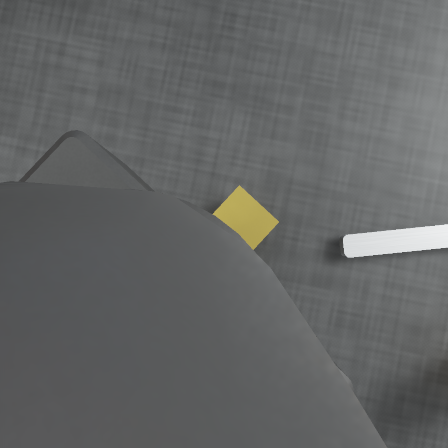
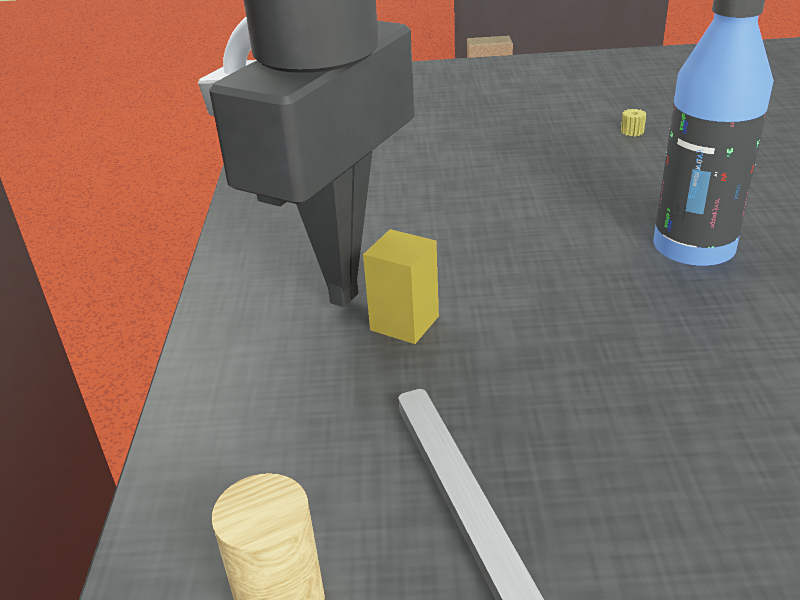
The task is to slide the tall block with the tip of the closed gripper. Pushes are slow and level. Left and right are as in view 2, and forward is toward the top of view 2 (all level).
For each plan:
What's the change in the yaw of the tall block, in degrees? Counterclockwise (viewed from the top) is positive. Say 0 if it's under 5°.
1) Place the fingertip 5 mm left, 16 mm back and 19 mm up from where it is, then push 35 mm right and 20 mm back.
23
